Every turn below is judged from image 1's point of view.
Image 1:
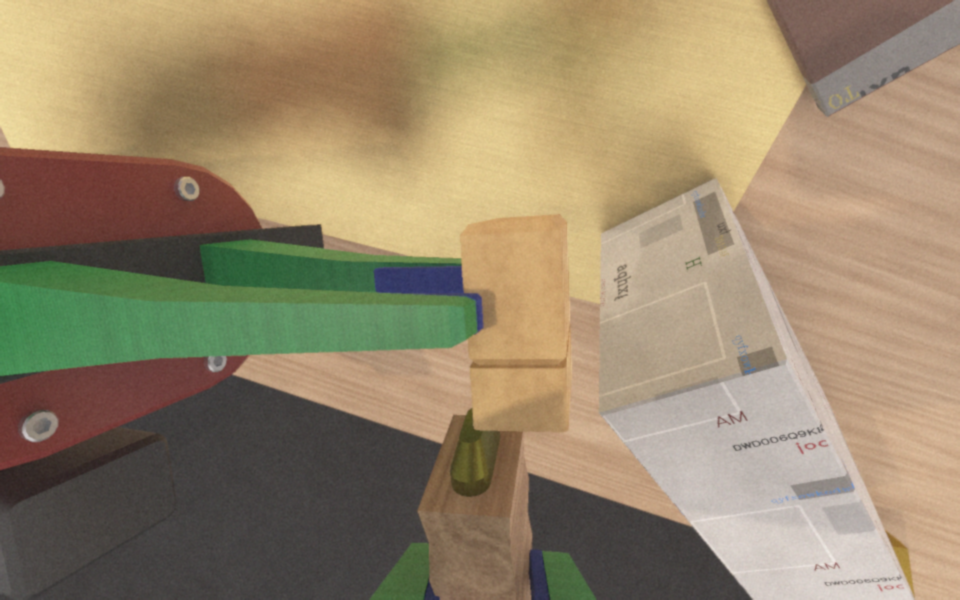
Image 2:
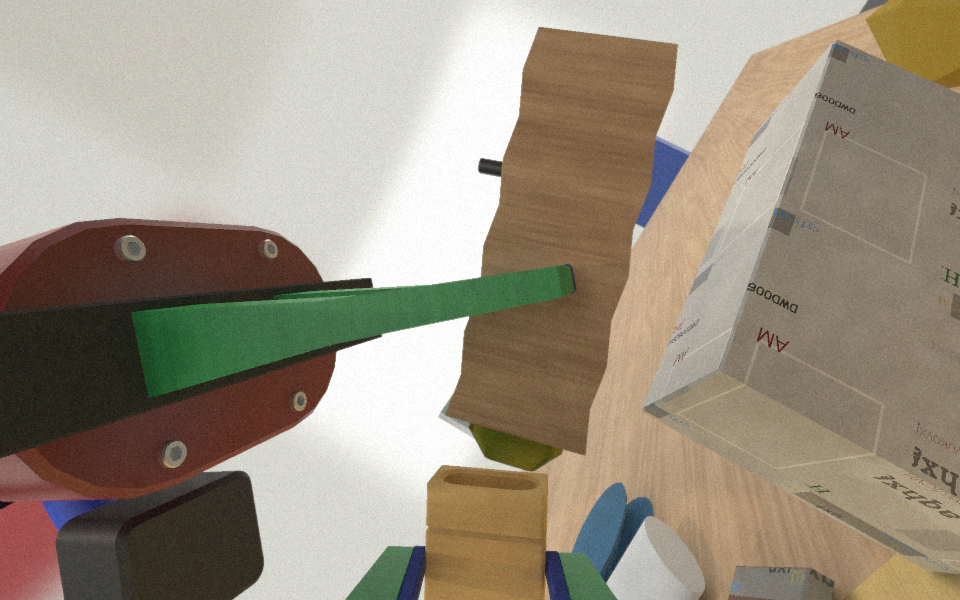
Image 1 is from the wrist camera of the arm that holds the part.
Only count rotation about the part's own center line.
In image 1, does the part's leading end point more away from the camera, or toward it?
toward

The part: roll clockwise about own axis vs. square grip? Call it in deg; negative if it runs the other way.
+7
